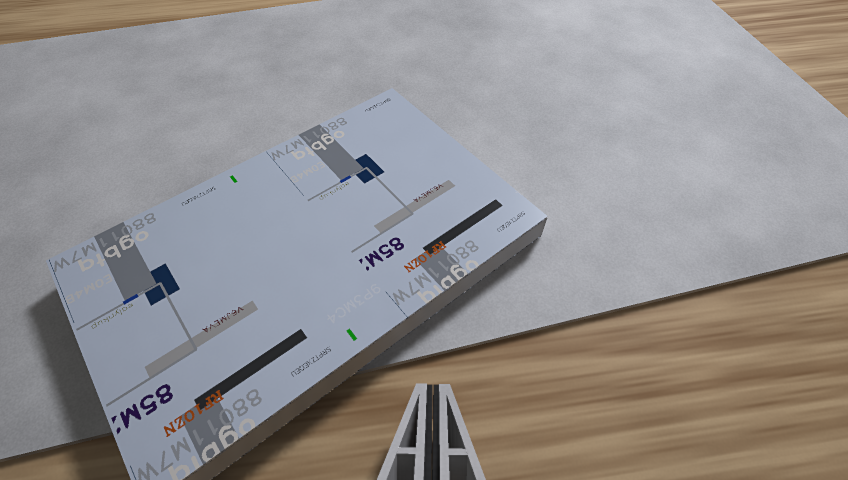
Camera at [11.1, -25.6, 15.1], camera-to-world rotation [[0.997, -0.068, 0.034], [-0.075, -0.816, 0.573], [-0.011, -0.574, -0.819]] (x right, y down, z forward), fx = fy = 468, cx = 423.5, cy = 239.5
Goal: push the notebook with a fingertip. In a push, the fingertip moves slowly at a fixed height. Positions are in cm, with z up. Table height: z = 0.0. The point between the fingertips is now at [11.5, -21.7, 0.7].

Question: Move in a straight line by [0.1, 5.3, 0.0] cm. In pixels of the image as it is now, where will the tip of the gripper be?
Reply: [423, 258]

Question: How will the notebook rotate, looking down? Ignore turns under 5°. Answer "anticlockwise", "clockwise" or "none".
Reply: anticlockwise

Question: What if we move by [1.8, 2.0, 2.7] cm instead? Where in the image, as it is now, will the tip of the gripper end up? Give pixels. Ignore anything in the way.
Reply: [490, 300]
